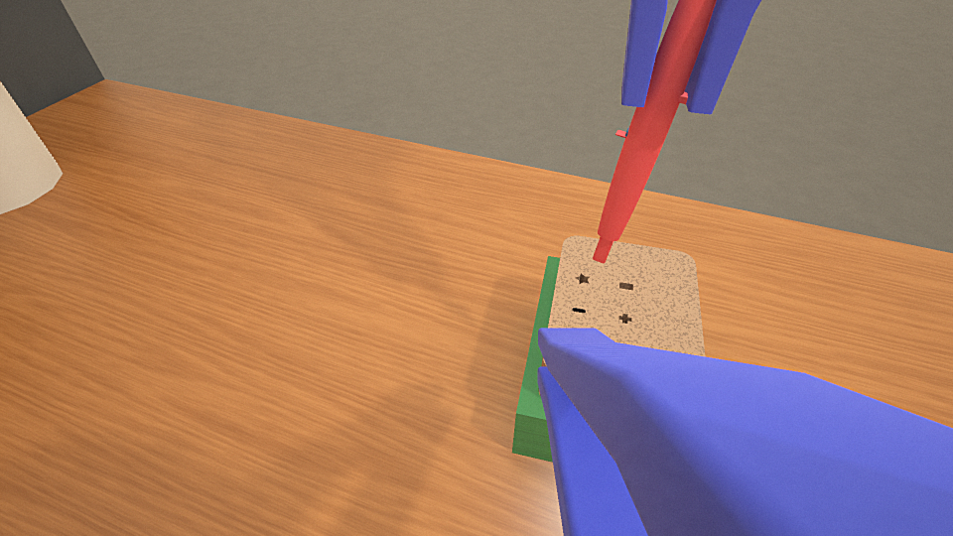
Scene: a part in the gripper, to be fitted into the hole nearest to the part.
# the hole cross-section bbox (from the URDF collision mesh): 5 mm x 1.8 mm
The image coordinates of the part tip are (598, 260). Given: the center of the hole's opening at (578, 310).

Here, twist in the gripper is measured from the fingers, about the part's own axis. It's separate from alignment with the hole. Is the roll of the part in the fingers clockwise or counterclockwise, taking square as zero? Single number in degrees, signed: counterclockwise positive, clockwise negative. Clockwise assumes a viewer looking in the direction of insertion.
-12
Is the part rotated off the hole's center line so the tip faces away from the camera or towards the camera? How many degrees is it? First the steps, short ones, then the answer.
If it were straight, the part would be seen about 47° from end-on
It's seen about 50° from end-on
Its top leans 50 - 47 = 3° away from the camera, so its tip points towards the camera
Answer: towards, 3°
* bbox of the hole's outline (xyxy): [572, 307, 585, 312]
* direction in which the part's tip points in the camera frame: [-0.10, 0.71, 0.70]
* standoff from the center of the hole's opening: 28.7 mm
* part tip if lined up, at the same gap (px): (590, 257)
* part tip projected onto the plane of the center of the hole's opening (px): (585, 313)
